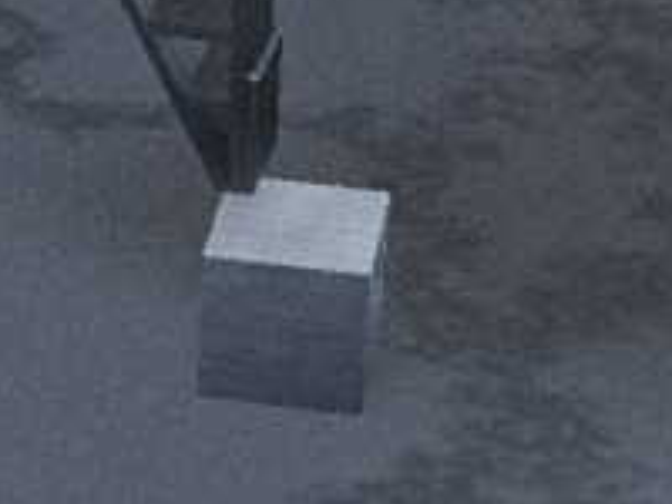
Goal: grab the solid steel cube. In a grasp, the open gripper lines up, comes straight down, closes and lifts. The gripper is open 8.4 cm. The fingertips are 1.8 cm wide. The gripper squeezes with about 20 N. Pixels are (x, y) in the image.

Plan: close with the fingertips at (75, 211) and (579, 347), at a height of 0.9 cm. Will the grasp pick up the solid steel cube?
Yes.
